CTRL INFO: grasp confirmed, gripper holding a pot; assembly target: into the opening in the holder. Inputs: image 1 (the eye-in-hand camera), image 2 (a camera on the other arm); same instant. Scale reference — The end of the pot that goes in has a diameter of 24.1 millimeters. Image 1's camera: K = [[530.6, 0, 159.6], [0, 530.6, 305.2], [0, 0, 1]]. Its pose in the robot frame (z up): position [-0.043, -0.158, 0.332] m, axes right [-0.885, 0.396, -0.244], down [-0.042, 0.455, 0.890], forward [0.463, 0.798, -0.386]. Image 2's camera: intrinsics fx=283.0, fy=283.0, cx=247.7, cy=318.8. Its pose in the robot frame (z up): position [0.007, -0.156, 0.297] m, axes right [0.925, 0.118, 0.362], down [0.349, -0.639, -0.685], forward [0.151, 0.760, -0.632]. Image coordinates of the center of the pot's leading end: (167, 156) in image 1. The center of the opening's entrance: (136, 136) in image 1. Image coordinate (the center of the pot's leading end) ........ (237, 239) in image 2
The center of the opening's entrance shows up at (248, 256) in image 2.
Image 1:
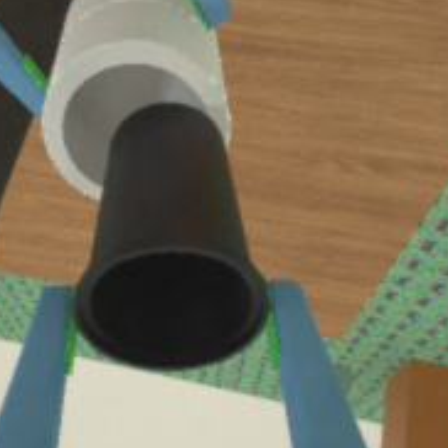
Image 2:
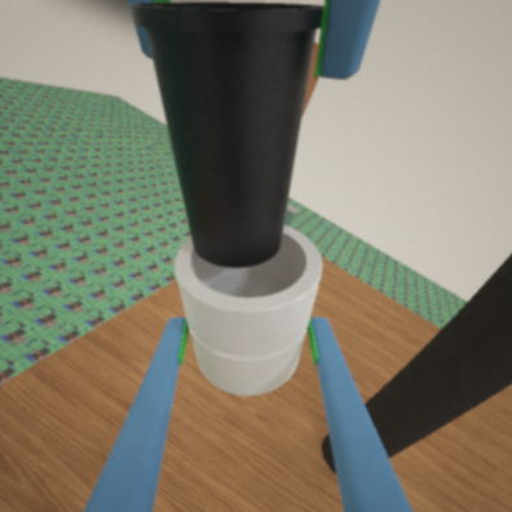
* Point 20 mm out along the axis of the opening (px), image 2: (249, 176)
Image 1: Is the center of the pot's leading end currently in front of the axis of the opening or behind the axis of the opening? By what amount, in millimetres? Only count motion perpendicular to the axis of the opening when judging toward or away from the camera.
Behind, 4 mm
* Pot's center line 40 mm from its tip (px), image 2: (231, 30)
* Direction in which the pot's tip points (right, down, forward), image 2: [-0.01, 0.65, 0.76]
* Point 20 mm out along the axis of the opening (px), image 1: (134, 200)
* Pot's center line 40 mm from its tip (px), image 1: (170, 304)
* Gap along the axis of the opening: 0 mm
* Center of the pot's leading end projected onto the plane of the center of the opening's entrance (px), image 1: (167, 155)
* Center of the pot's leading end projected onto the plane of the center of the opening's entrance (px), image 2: (237, 240)
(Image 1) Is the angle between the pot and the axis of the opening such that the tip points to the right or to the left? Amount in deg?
0 deg
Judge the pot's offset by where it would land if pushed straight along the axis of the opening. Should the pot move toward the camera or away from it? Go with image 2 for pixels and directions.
toward
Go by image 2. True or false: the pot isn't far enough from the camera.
False
